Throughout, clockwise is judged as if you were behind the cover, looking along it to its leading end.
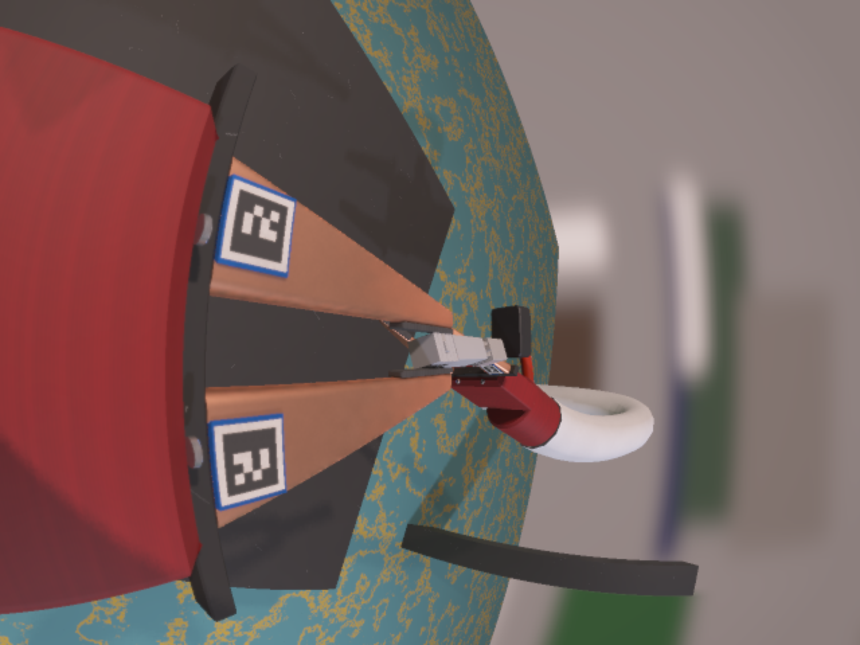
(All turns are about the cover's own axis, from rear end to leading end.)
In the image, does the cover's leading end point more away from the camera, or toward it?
away
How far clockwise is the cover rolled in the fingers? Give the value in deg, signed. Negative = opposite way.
-18
